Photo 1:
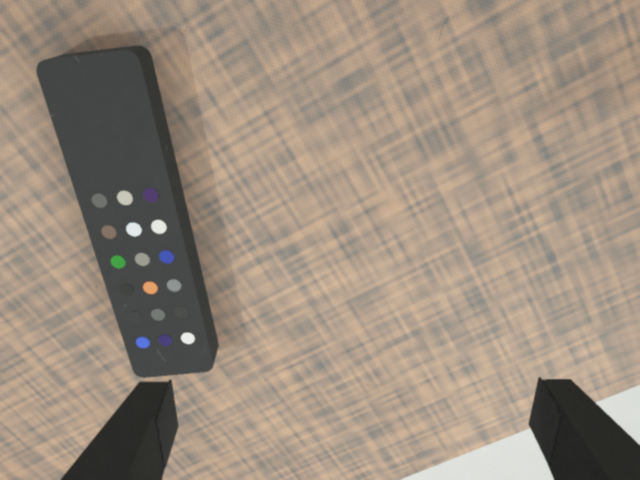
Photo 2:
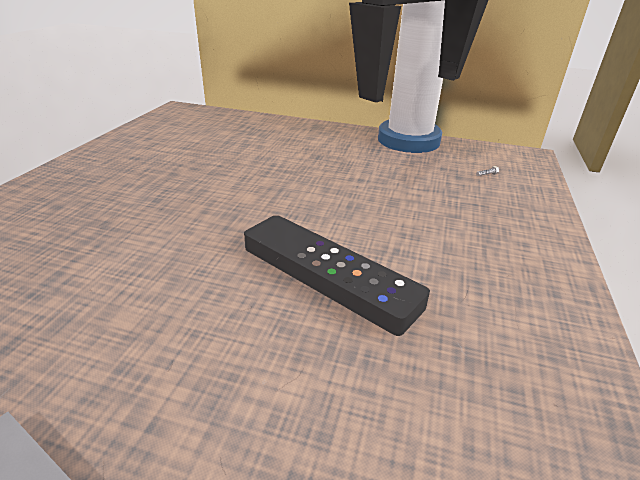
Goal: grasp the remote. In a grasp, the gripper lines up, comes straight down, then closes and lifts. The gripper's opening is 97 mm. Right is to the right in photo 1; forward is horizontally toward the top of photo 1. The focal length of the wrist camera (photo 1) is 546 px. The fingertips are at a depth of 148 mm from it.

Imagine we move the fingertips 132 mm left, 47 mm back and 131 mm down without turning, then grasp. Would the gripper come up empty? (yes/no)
yes
